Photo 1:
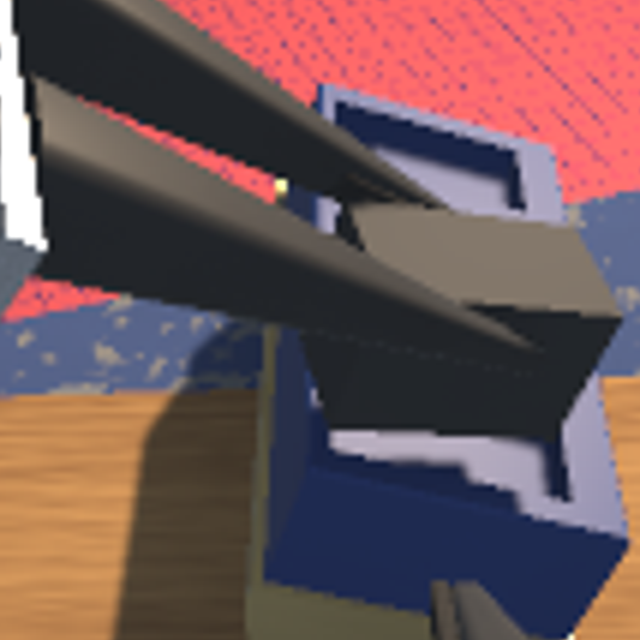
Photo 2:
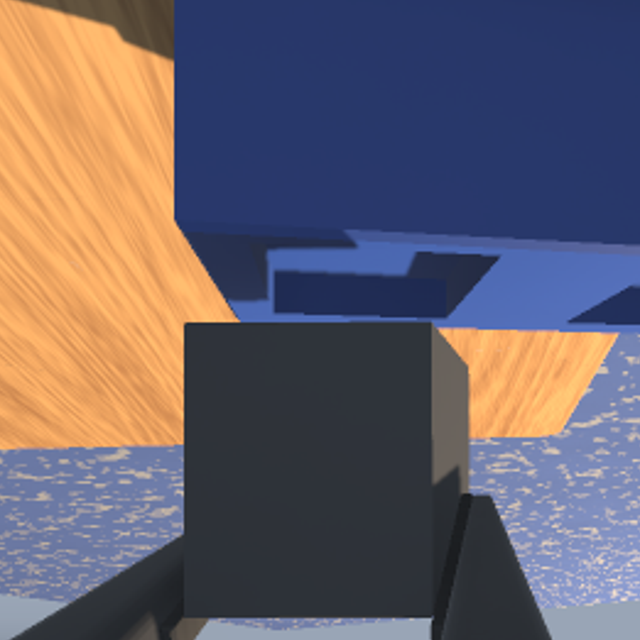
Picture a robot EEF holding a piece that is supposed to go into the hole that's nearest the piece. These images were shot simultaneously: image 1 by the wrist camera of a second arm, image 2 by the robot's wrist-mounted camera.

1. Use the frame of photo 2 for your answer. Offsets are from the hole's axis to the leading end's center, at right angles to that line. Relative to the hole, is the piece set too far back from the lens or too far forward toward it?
Too far forward toward the lens, 9.7 mm.
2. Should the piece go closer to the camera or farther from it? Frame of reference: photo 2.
Farther
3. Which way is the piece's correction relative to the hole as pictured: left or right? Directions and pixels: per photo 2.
Right
